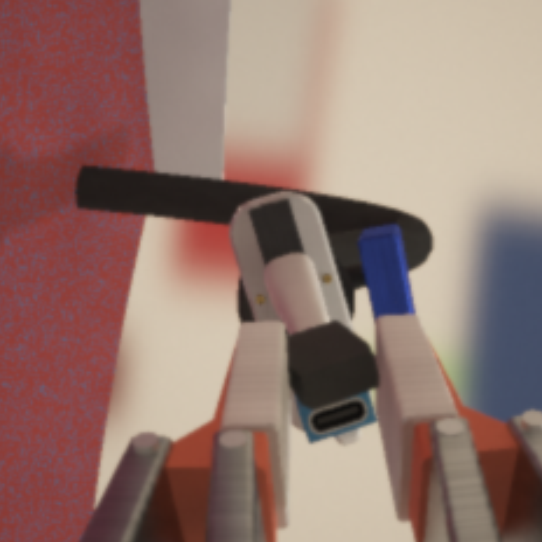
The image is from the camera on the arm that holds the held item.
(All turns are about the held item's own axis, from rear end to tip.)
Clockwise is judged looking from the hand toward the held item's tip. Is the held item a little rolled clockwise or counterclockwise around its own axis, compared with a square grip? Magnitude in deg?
counterclockwise, 13°
